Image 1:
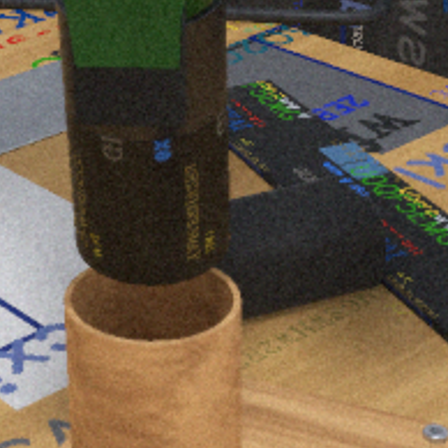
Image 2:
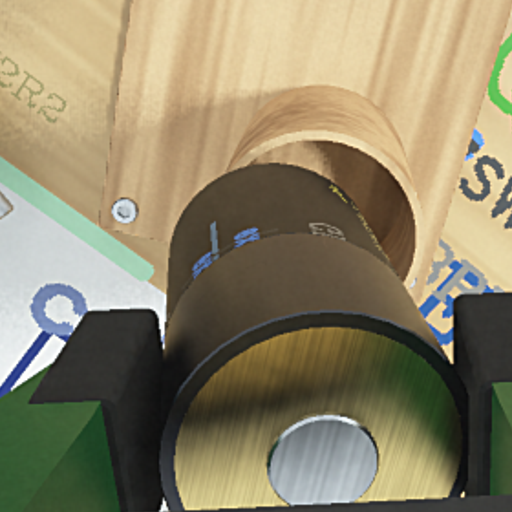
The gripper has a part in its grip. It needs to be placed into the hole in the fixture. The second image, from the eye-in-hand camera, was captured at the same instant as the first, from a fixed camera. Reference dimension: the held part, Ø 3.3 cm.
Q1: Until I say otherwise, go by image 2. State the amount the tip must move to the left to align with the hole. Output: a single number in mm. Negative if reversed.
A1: -6.8
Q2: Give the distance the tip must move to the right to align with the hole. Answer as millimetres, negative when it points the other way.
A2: +6.8
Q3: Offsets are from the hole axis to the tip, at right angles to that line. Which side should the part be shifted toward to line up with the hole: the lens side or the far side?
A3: the lens side
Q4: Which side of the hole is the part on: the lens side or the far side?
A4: the far side
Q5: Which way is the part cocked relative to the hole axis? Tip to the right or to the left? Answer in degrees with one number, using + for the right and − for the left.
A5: -8
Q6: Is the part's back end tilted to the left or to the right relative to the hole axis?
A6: Right
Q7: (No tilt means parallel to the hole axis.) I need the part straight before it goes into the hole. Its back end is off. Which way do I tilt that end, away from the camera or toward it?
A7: Away from the camera.
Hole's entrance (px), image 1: [151, 297]
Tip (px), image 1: [152, 238]
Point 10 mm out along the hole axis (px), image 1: [150, 256]
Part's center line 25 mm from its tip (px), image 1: [147, 142]
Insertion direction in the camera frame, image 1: [0.08, 0.93, 0.37]
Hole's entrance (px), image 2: [316, 239]
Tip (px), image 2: [272, 262]
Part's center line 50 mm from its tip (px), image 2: [309, 409]
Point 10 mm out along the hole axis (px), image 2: [315, 258]
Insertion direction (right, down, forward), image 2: [-0.04, -0.42, 0.91]
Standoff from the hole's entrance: 10.4 mm
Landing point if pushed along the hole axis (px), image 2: [276, 242]
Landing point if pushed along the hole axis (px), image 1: [153, 280]
